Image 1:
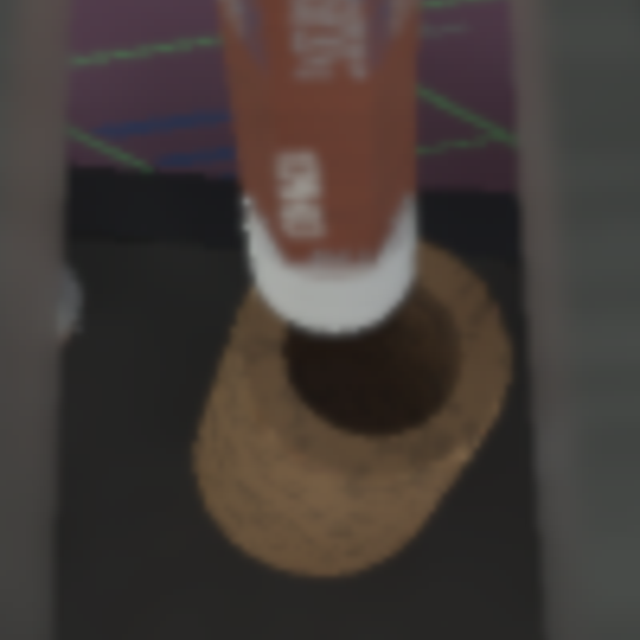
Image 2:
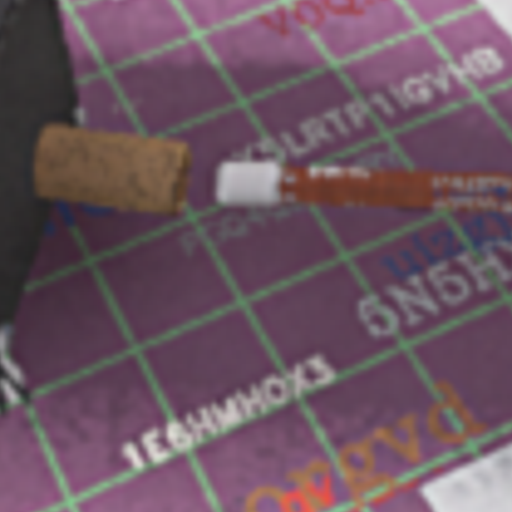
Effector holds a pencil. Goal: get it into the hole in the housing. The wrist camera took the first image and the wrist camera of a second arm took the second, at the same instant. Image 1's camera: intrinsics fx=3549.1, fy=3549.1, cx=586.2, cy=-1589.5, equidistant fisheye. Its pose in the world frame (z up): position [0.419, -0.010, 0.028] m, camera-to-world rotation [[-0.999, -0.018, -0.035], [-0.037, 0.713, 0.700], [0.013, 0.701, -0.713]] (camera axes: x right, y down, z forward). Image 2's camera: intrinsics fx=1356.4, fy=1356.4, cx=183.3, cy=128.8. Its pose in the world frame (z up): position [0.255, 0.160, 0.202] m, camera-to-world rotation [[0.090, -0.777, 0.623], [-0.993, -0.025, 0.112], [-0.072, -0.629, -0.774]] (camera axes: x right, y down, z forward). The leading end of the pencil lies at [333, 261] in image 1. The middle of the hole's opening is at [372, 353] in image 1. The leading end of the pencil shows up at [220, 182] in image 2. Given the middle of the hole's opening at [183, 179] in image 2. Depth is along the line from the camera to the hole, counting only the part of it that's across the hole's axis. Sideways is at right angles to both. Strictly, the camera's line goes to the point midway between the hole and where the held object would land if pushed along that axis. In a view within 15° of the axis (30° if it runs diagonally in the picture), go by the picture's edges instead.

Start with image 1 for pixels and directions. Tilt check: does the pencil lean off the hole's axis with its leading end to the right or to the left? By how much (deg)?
Right, 6°

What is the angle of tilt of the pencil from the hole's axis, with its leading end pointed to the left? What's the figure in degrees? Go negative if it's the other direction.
-6

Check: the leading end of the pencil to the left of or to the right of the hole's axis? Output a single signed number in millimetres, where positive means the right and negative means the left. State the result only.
-4.1

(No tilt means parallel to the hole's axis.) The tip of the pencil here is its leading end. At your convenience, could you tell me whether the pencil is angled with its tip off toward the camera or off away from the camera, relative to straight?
Away

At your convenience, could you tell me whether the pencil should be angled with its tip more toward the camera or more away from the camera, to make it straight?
Toward

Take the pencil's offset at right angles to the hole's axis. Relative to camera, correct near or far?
Near
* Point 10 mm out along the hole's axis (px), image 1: [394, 310]
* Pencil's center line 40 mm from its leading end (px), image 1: [319, 27]
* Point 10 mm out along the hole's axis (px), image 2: [230, 185]
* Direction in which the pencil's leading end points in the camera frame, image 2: [-0.99, -0.03, 0.12]
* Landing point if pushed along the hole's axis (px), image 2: [187, 178]
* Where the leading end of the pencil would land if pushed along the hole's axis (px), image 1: [320, 292]

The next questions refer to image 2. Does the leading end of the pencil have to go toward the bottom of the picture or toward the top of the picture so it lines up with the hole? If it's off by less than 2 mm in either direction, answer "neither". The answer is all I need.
neither
